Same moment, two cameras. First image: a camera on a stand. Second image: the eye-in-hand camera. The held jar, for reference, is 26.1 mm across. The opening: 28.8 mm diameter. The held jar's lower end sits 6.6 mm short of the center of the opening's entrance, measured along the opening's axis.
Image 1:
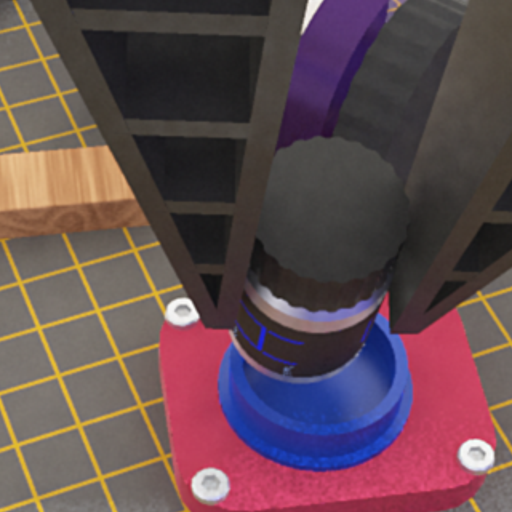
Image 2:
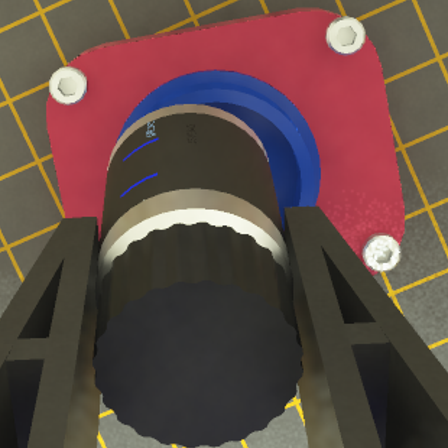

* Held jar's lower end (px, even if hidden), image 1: (296, 319)
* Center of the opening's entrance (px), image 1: (319, 360)
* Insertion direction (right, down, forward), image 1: [-0.03, 0.58, 0.81]
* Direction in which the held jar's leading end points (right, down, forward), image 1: [-0.06, 0.33, 0.94]
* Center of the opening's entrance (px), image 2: (216, 185)
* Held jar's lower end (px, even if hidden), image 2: (188, 171)
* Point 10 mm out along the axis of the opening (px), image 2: (217, 201)
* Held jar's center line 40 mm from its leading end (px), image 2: (196, 332)
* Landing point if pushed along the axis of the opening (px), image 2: (189, 161)
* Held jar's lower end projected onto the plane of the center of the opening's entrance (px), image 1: (294, 341)
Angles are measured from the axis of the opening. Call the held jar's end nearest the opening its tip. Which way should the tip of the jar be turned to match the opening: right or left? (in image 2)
Right
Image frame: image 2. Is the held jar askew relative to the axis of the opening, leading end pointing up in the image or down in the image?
Up
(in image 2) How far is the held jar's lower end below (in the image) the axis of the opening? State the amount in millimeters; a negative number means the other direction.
-4.1
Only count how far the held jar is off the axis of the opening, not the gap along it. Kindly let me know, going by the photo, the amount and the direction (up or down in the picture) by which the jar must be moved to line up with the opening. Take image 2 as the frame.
Down, 4.1 mm
